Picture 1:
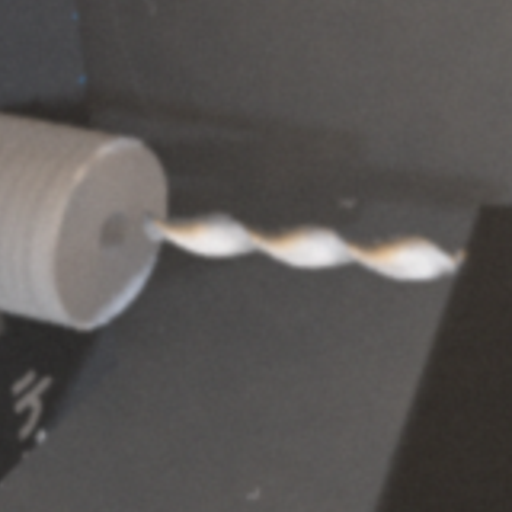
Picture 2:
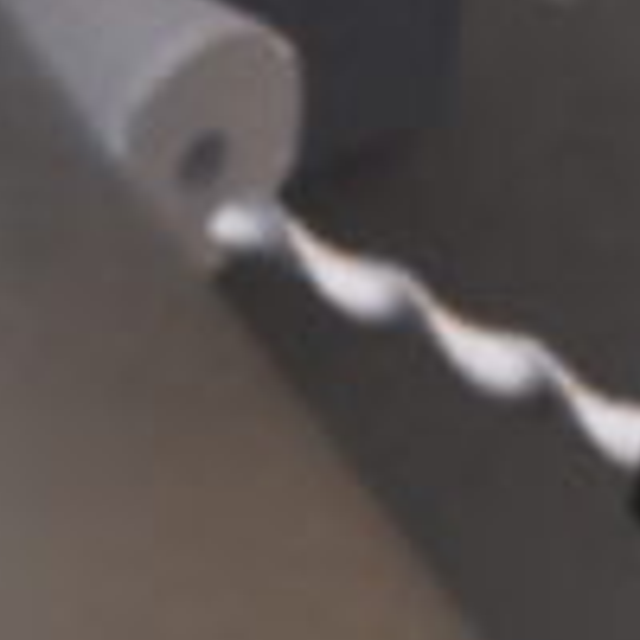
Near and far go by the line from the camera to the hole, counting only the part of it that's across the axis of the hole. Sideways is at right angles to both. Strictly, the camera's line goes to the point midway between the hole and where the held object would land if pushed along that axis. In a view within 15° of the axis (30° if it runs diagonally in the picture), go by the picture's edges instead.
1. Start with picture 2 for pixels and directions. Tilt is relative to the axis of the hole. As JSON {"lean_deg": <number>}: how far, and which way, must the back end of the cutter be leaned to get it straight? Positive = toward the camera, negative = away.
{"lean_deg": 4}
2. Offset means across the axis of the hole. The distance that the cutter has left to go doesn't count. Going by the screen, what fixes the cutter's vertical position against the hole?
Bring it higher
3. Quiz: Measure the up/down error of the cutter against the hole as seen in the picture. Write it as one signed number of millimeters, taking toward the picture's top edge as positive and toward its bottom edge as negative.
-1.9 mm
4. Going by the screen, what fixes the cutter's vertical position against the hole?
Bring it higher
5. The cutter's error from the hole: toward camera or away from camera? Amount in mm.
Away from camera, 1.4 mm.
